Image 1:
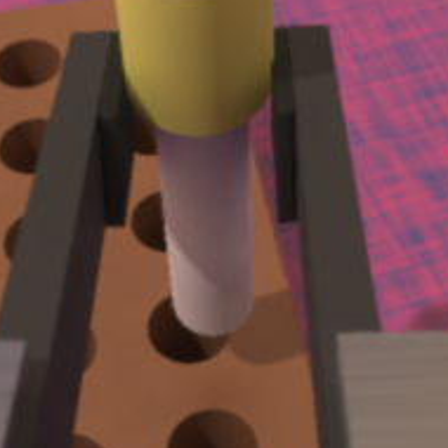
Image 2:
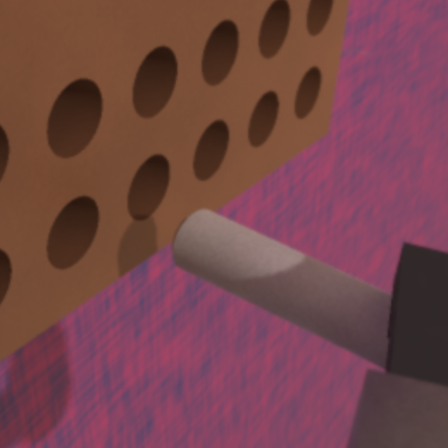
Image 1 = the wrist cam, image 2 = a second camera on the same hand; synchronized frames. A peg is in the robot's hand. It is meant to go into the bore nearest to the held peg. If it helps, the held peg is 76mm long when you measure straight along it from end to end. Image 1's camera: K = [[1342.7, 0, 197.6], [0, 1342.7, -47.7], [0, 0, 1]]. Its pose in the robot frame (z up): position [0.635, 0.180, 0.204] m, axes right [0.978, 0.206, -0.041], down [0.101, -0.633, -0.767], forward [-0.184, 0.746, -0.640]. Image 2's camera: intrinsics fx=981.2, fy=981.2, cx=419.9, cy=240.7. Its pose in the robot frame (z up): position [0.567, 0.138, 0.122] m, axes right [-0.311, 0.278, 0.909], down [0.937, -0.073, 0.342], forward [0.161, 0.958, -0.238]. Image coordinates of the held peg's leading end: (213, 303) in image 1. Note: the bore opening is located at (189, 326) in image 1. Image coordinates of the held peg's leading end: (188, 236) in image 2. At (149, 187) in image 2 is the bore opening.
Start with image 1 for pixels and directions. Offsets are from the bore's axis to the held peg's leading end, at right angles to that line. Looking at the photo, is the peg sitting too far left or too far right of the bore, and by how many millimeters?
Too far right, 3.7 mm

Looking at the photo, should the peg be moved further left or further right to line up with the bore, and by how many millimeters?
Further left, 3.7 mm

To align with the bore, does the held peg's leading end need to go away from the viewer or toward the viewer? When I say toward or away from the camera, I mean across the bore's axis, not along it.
Away

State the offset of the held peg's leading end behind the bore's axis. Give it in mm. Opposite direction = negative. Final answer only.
-4.7

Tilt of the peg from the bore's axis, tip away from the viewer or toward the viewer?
Away

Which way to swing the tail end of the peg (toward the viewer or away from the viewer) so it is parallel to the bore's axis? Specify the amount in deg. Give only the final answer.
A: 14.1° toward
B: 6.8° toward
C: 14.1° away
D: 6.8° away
D
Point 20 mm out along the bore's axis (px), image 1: (183, 243)
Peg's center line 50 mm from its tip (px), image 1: (200, 87)
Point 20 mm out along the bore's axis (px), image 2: (244, 224)
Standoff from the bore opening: 12.0 mm
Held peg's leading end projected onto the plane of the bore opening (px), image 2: (131, 213)
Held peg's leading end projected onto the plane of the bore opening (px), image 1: (216, 352)

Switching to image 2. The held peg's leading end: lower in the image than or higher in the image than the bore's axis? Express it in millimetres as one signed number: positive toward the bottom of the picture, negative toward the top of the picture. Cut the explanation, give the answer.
5.5

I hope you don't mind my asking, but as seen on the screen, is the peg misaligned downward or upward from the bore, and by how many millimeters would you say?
Downward, 5.5 mm
